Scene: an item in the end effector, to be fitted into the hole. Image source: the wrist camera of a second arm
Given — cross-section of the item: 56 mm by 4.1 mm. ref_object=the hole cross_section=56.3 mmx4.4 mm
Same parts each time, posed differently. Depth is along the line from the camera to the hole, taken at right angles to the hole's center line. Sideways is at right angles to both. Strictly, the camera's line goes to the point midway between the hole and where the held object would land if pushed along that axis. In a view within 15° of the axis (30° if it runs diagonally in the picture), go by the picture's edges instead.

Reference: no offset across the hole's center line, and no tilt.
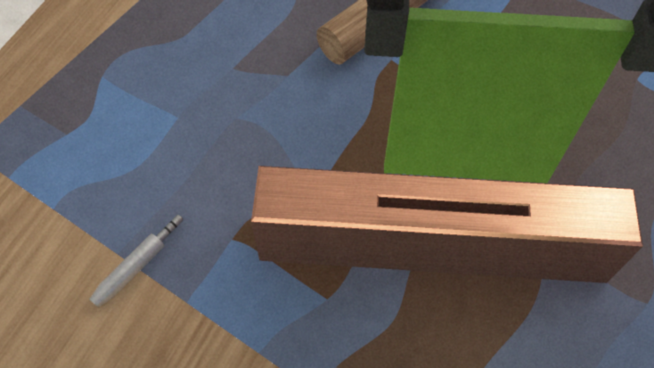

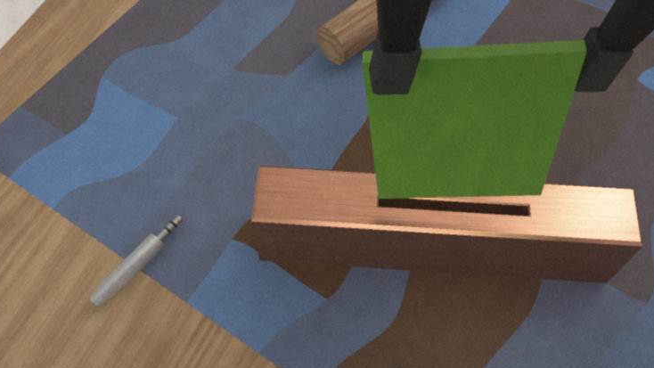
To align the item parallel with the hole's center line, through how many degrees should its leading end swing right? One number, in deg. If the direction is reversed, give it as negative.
-7.2
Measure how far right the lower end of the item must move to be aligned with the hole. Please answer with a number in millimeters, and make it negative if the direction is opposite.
0.1
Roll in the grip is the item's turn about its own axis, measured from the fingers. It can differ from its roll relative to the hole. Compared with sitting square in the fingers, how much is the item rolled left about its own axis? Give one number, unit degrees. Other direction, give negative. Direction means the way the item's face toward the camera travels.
9.0
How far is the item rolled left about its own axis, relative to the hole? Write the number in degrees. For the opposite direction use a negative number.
-1.0
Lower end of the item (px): (458, 192)
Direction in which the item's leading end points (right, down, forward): [0.12, 0.43, 0.90]

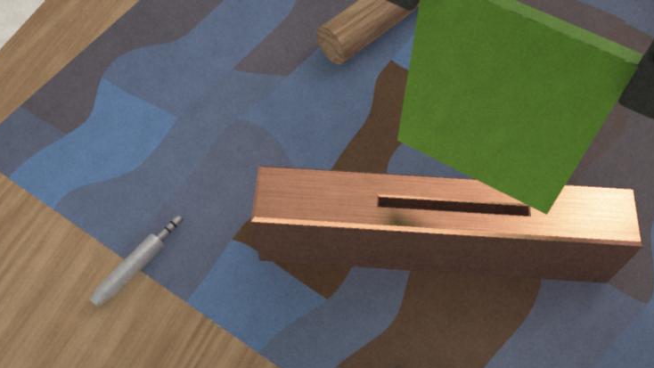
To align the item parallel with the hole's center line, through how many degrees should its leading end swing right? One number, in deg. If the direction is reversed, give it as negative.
-0.3
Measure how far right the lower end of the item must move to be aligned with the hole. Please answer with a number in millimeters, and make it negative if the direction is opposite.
-2.2
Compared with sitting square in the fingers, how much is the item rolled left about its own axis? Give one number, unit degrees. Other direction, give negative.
0.0
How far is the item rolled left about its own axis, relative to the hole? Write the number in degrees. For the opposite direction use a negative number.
27.9
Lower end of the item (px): (472, 172)
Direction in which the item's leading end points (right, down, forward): [-0.01, 0.43, 0.90]

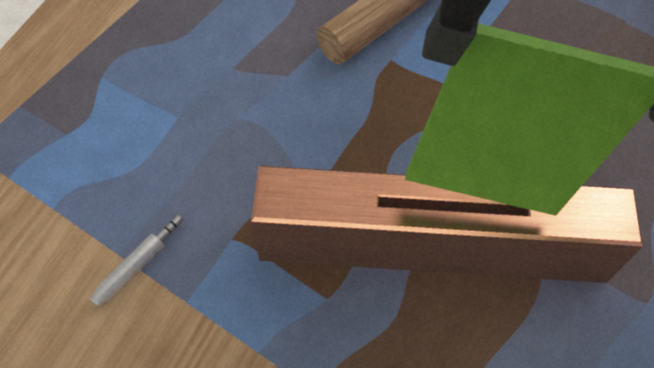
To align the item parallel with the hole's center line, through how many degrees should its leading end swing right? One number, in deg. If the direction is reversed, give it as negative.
6.2
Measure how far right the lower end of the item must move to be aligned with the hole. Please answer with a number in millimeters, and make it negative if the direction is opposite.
-7.7
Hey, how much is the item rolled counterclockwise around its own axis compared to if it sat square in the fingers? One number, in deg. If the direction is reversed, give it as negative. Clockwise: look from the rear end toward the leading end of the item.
-1.4
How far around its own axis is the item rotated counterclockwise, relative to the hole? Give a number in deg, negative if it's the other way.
-6.9
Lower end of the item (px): (481, 193)
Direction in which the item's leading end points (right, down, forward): [-0.14, 0.45, 0.88]

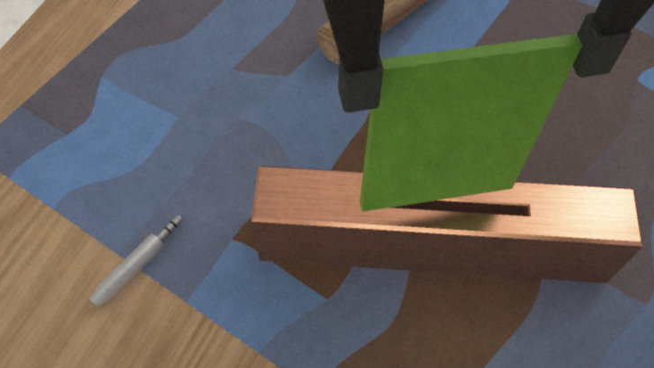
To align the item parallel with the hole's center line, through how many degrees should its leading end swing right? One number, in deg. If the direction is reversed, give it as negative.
0.1
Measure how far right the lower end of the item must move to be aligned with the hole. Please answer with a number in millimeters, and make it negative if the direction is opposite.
7.1
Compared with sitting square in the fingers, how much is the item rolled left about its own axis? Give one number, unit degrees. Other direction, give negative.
0.0
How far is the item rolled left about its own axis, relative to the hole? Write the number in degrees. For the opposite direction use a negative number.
-14.7
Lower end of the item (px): (436, 195)
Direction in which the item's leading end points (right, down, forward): [-0.03, 0.46, 0.89]

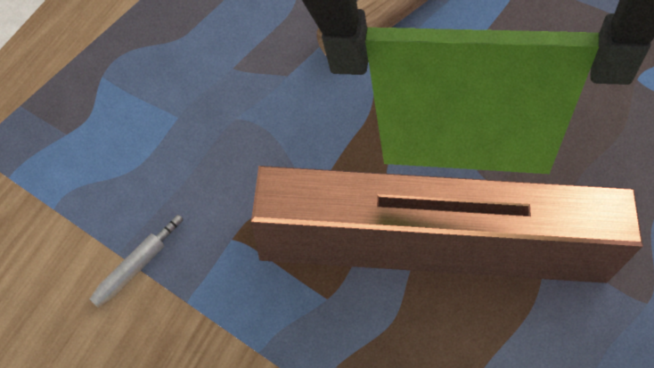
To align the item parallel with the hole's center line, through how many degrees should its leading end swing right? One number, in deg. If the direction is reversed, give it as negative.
-5.7
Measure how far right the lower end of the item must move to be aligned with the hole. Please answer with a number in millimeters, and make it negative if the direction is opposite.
1.0
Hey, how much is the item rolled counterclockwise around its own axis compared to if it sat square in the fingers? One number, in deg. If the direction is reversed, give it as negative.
0.0
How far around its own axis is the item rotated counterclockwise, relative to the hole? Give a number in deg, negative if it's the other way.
-4.6
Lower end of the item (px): (465, 163)
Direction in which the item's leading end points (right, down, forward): [0.14, 0.31, 0.94]

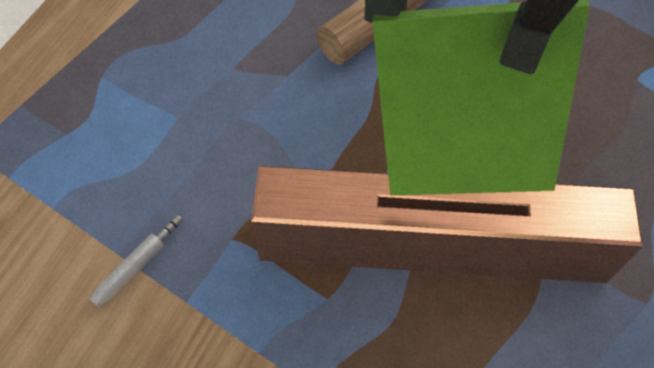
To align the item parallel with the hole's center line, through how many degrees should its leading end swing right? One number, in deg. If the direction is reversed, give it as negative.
-12.4
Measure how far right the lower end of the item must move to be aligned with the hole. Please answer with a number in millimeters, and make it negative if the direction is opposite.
-3.7
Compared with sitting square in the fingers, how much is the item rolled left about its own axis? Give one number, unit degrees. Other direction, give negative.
-17.9
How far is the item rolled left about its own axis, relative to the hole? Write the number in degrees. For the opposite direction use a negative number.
0.4
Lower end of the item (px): (470, 189)
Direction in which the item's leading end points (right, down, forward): [0.14, 0.60, 0.79]

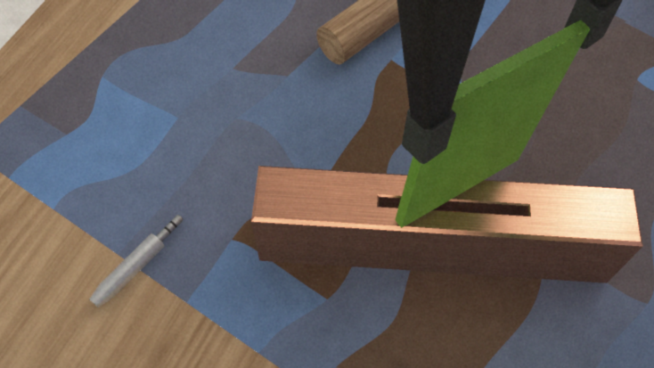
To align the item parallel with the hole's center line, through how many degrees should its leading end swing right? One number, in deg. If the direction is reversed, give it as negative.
2.1
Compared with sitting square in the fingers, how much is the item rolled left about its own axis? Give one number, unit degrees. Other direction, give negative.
5.8
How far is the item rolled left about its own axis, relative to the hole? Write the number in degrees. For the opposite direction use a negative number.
-37.0
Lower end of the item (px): (457, 189)
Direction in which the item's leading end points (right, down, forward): [-0.04, 0.41, 0.91]
